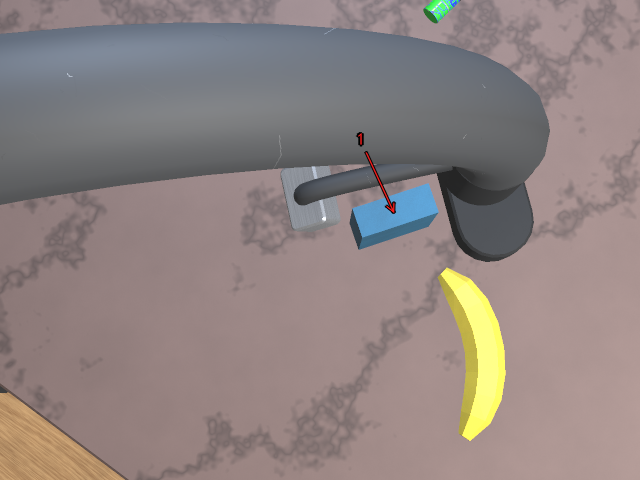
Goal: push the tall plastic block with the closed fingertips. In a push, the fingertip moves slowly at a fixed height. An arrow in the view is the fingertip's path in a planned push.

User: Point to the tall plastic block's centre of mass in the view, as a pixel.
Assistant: [392, 217]

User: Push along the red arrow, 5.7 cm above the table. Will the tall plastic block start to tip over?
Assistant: Yes
